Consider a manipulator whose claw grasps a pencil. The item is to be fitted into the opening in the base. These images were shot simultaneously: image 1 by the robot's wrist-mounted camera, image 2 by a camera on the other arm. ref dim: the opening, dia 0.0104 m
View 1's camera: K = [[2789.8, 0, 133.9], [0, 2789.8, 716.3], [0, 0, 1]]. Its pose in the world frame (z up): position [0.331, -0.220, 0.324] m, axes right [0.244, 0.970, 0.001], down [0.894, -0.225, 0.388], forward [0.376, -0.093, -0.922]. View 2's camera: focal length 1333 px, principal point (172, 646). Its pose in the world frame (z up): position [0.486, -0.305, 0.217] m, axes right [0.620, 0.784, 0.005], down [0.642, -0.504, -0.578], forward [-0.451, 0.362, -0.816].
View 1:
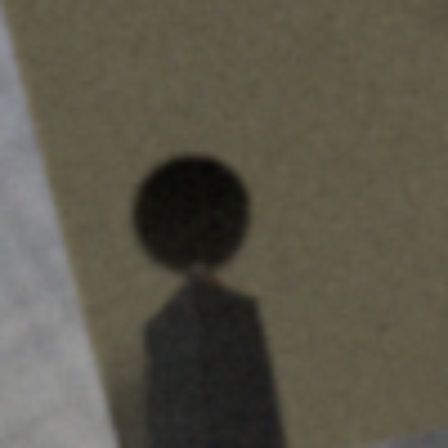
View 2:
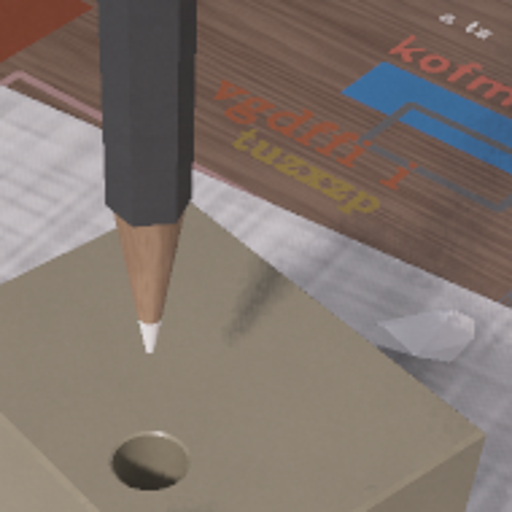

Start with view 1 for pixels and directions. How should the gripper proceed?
It's lined up and straight, so guide it straight in.
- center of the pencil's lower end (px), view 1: (199, 271)
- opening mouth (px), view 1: (193, 214)
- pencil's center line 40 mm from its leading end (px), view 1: (215, 413)
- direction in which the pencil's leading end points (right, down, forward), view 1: [0.00, -0.39, 0.92]
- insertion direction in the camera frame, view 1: [0.00, -0.39, 0.92]
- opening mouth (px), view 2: (150, 460)
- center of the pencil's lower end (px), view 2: (150, 350)
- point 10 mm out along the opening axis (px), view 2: (149, 407)
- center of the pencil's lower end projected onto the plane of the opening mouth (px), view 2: (151, 460)
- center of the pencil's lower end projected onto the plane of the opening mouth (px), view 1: (194, 216)
